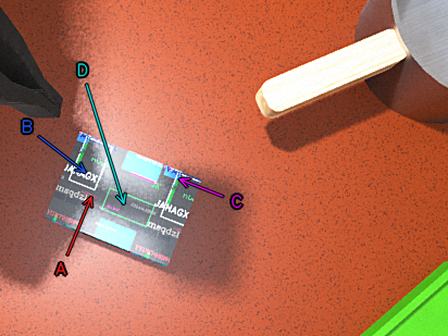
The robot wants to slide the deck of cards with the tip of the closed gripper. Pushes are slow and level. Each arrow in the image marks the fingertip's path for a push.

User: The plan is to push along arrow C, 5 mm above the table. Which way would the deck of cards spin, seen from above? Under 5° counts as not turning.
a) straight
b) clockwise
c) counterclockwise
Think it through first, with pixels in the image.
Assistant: The push goes from (222, 196) to (180, 179).
In the image, it goes mostly left.
The center of mass is at (123, 200).
The push's line passes above the center of mass.
Pushing left, above the center of mass, turns it counterclockwise.
Answer: c
